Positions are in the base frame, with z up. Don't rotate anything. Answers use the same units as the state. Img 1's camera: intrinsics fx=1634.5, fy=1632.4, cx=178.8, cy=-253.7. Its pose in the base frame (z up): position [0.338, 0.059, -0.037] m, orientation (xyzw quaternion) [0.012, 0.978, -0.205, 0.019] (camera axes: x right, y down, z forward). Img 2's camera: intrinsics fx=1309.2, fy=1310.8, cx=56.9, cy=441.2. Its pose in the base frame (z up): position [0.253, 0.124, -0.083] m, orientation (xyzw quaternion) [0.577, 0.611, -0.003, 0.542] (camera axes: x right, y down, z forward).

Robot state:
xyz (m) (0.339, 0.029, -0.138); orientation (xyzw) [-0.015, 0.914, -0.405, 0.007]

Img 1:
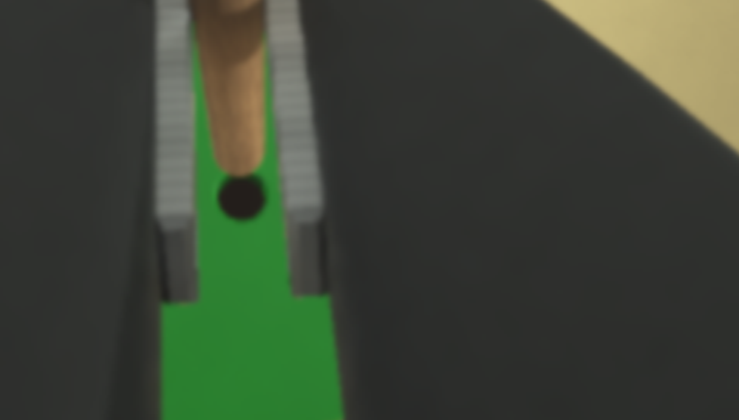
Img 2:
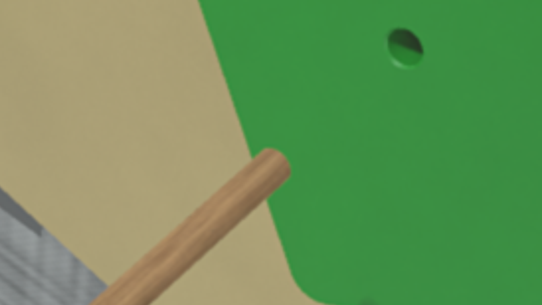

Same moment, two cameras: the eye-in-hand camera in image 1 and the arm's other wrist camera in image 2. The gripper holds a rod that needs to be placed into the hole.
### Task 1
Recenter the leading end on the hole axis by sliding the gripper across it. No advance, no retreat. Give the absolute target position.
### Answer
(0.339, 0.029, -0.138)
